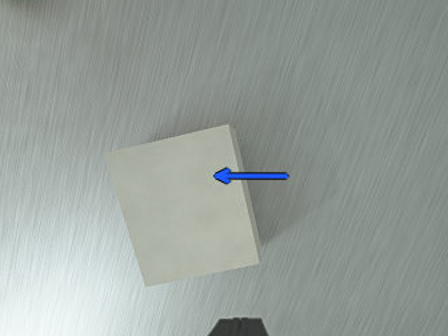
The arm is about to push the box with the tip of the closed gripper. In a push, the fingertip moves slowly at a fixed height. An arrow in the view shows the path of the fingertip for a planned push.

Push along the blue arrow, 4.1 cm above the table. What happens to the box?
It slides, and turns counterclockwise by about 10° (seen from above).
